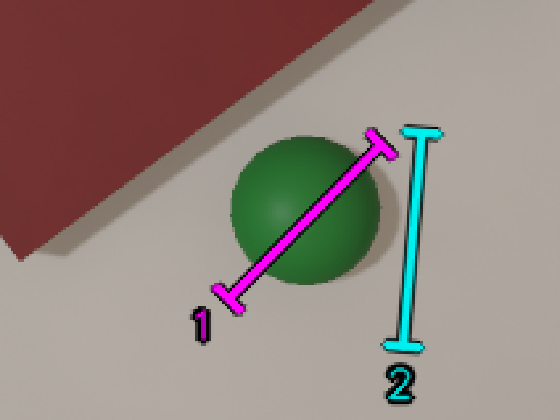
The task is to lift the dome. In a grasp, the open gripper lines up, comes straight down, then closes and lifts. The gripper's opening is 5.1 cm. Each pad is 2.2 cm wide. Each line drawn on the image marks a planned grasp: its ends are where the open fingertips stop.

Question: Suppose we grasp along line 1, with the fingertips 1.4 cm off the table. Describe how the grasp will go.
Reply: It slips out of the fingers as they lift.
